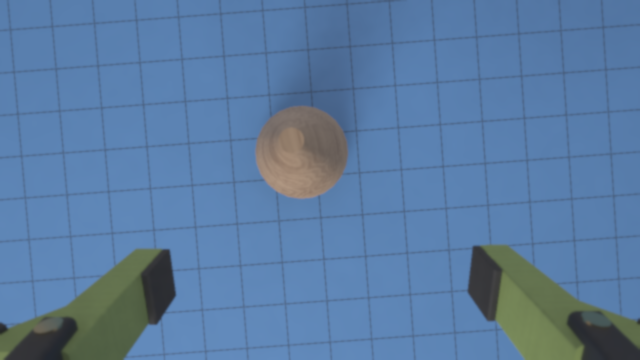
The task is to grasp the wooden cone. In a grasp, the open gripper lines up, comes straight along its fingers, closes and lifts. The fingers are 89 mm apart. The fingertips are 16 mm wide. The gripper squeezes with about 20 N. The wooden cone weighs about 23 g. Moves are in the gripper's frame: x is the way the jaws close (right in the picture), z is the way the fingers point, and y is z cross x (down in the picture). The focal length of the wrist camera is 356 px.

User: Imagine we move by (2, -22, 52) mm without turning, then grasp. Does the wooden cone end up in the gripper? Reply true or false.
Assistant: true

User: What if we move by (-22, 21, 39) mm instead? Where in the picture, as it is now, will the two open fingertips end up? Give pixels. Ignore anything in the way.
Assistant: (164, 269) and (375, 266)

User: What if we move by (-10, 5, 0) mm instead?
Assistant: (144, 287) and (435, 284)

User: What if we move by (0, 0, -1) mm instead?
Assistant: (172, 274) and (470, 270)
